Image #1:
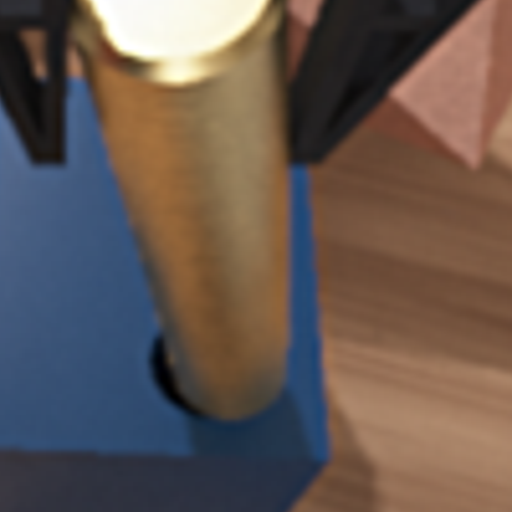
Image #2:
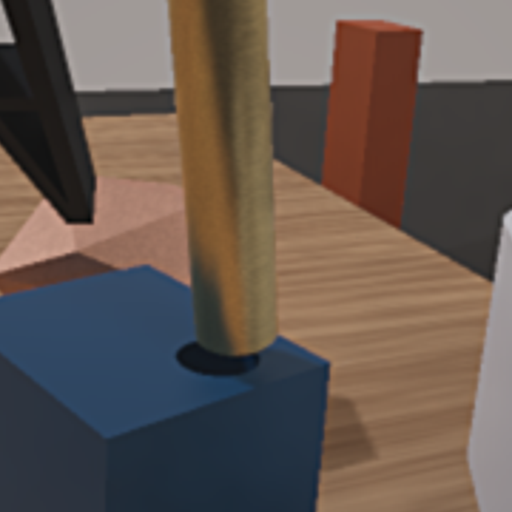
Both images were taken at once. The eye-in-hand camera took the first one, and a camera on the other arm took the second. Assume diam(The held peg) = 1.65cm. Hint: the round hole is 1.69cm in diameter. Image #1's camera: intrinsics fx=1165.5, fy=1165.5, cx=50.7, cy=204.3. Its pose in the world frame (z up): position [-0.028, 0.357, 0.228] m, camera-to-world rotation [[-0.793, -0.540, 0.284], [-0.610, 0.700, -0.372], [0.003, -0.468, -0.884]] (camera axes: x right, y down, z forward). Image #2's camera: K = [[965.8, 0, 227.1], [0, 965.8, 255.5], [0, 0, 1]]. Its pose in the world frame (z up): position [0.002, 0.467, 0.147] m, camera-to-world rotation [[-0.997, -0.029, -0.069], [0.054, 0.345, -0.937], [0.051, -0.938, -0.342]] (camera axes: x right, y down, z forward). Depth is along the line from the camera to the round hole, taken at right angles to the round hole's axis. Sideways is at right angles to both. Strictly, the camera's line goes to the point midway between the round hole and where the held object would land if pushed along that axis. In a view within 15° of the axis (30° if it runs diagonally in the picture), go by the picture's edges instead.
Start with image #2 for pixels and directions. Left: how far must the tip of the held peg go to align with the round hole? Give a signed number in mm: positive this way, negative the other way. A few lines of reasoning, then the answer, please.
Tip at (236, 336), round hole at (217, 357)
Gap along the axis ≈ 4.6 mm
Pushed straight in, it lands at (235, 357)
Its miss has a component of 17.8 px right
Scale that way ≈ 5.03 px/mm
Offset = 17.8 / 5.03 = 3.5 mm
Final answer: 3.5
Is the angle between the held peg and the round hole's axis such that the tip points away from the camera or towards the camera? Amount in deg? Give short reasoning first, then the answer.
If it were straight, the held peg would be seen about 65° from end-on
It's seen about 56° from end-on
Its tail end leans 65 - 56 = 9° towards the camera, so its tip points away from the camera
Final answer: 9° away
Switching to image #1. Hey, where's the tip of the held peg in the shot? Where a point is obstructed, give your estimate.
(230, 365)
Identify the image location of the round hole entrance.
(205, 363)
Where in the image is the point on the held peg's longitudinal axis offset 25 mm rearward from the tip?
(221, 308)
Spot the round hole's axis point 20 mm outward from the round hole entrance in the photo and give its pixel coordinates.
(223, 311)
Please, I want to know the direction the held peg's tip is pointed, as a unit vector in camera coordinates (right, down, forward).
[0.18, 0.41, 0.89]
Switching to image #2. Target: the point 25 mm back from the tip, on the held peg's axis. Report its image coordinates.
(230, 223)
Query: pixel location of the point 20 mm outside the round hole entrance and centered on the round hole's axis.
(222, 262)
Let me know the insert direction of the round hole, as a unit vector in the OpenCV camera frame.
[-0.05, 0.94, 0.34]
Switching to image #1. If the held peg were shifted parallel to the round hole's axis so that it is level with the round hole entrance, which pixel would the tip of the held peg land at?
(225, 376)
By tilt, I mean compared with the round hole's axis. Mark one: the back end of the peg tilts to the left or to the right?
left
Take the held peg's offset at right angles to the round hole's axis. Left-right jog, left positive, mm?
3.5 mm
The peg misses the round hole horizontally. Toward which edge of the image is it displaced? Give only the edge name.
right
